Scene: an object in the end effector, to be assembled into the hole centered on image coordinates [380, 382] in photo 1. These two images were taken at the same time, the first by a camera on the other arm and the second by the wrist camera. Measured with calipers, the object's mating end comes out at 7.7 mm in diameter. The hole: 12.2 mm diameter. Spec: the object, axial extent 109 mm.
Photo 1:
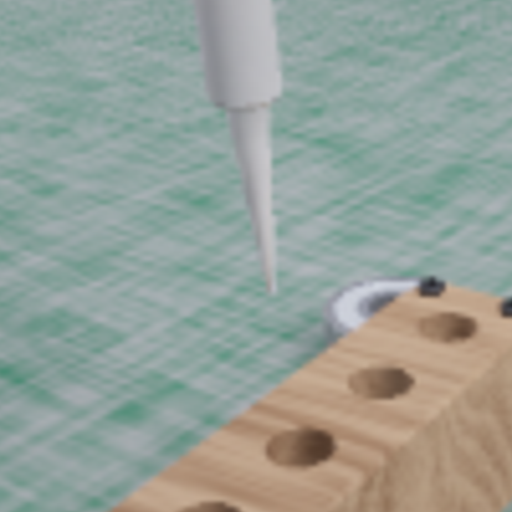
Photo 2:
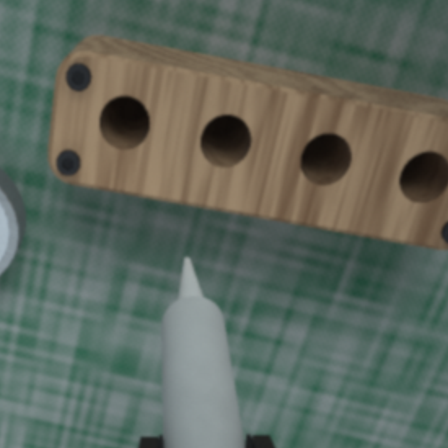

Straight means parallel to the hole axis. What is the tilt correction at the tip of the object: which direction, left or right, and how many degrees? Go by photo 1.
Left, 2°

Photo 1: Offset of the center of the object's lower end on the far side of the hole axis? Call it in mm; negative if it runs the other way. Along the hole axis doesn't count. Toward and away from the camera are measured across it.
19

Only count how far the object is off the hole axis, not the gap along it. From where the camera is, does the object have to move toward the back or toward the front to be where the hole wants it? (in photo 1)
front

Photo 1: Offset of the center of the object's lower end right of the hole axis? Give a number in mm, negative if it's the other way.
-19

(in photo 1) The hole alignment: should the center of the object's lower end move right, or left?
Right

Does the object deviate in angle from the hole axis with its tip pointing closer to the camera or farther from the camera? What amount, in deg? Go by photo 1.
1° farther
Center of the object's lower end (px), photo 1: [271, 292]
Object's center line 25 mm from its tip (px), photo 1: [254, 167]
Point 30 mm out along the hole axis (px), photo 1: [373, 230]
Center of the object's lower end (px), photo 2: [187, 260]
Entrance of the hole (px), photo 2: [225, 141]
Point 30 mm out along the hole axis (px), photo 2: [232, 171]
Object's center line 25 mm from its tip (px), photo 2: [190, 300]
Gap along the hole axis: 10 mm
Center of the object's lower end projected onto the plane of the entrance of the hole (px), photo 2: [186, 247]
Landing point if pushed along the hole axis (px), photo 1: [275, 338]

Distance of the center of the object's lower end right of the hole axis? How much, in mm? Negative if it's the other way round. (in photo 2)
-8

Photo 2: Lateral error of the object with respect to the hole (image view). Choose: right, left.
Left
